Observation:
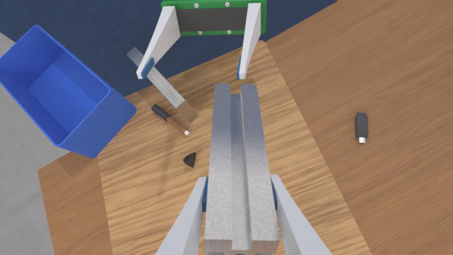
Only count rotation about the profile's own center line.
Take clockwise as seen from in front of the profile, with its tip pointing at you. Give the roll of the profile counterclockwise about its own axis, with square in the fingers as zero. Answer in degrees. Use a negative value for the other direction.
+4.9
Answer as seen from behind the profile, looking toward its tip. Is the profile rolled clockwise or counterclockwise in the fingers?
clockwise
